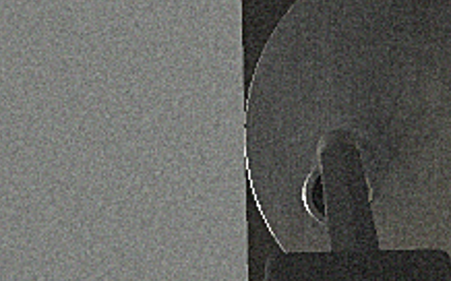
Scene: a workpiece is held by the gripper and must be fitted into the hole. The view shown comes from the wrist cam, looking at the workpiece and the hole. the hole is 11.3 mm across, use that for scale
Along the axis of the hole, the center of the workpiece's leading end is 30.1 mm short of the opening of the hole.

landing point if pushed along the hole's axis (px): (349, 130)
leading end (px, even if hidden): (337, 147)
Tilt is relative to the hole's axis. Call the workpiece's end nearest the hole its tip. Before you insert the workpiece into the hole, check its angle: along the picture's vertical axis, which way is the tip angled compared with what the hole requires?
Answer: Up
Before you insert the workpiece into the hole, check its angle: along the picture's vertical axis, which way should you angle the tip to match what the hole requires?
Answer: Down
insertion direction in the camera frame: [0.17, -0.24, 0.96]
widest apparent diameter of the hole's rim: 52 px
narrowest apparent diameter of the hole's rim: 50 px
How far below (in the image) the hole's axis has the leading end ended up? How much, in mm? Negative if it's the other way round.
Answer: -14.1
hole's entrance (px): (336, 194)
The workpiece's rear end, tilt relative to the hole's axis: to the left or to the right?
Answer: right
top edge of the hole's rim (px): (337, 168)
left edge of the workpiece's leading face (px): (322, 148)
